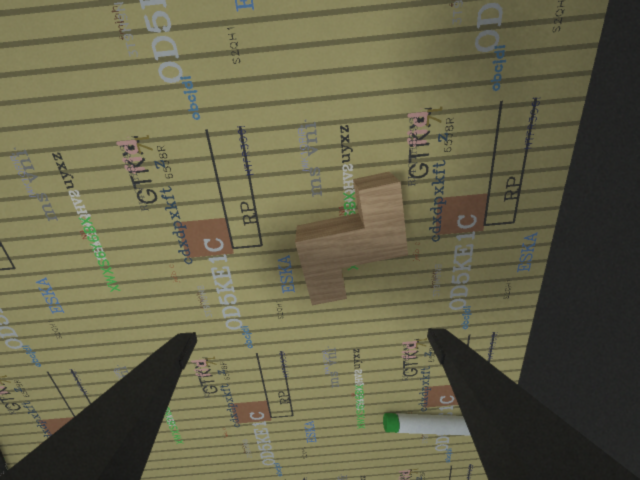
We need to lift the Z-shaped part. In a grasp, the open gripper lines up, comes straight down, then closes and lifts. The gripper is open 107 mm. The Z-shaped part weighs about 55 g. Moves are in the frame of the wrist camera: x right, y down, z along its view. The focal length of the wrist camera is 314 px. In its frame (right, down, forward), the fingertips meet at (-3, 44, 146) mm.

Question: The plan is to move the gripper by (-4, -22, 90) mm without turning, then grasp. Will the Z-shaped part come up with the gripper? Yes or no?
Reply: Yes

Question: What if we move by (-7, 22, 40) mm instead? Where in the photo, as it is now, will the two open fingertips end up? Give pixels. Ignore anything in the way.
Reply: (212, 352) and (392, 348)

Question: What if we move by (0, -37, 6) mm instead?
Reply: (201, 254) and (423, 252)

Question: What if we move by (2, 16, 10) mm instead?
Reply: (208, 363) and (424, 358)

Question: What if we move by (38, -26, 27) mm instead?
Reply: (286, 273) and (479, 271)
